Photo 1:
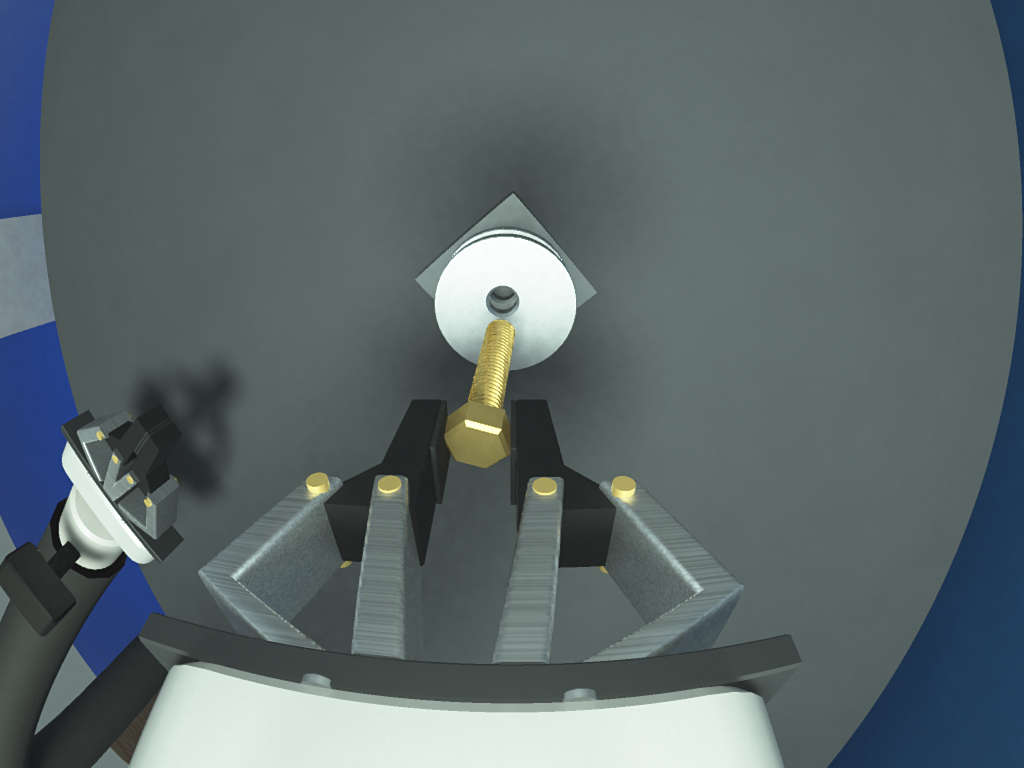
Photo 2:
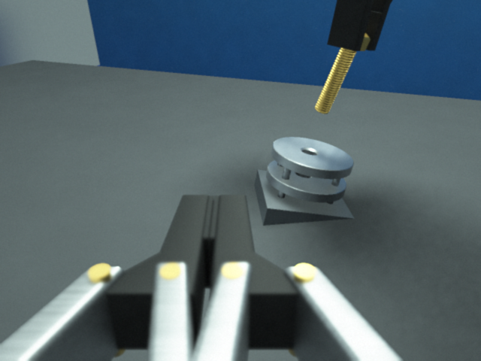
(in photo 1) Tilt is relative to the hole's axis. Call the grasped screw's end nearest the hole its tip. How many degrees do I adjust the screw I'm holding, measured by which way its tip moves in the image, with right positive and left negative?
-4.9°

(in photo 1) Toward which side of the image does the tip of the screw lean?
Right

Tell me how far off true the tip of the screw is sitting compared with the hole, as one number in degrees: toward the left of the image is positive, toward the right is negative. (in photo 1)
-4.9°

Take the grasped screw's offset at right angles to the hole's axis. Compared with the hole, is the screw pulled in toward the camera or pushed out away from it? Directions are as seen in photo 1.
Pushed out

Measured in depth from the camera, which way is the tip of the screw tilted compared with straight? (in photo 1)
Toward the camera

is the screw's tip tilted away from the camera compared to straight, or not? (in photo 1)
no

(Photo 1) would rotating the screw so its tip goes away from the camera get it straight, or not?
yes
